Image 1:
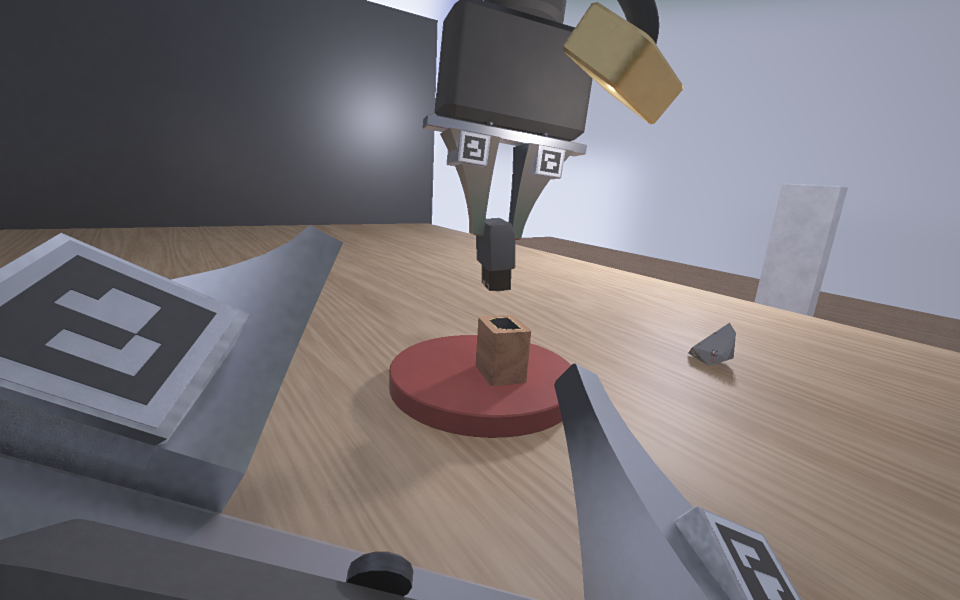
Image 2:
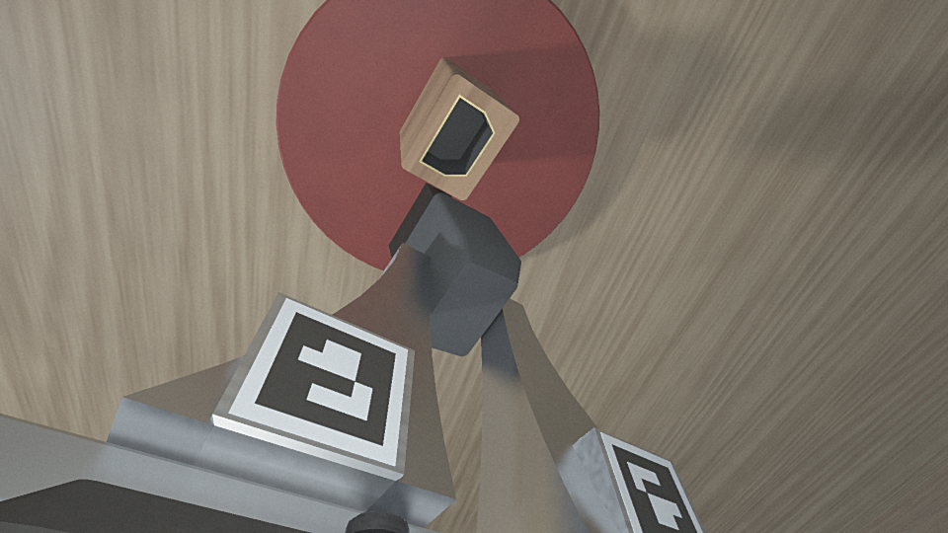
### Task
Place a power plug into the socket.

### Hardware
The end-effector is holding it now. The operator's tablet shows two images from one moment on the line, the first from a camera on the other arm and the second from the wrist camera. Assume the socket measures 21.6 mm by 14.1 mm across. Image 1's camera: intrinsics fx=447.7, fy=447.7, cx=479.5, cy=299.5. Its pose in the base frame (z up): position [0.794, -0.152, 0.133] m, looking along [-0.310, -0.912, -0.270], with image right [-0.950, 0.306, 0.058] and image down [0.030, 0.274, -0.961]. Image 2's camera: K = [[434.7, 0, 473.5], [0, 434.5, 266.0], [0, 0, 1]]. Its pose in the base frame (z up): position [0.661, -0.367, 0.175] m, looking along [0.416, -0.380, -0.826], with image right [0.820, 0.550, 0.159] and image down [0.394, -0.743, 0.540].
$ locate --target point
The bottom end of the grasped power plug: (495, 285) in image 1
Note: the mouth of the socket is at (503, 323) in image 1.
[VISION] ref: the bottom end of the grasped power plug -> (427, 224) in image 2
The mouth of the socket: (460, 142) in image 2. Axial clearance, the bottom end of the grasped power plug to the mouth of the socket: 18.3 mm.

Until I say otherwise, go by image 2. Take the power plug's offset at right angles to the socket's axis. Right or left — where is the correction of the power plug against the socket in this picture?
Right
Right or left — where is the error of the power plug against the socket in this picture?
Left
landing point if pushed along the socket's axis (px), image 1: (493, 313)
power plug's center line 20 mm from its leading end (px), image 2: (443, 260)
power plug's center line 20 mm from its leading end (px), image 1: (495, 255)
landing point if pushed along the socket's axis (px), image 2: (423, 197)
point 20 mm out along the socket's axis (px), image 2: (470, 165)
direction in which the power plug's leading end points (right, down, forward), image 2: [-0.28, -0.52, 0.81]
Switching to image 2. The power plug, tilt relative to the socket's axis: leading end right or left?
left
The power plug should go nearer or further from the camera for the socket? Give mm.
Nearer, 14 mm.
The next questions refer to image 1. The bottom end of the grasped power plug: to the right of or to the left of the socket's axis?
left
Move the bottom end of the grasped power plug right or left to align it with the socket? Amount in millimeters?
7 mm right
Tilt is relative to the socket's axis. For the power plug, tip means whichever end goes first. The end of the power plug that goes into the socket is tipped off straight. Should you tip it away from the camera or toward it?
toward
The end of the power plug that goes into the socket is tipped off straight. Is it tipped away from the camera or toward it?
away
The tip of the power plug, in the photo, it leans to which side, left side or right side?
right
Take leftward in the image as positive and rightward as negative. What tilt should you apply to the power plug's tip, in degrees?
4°
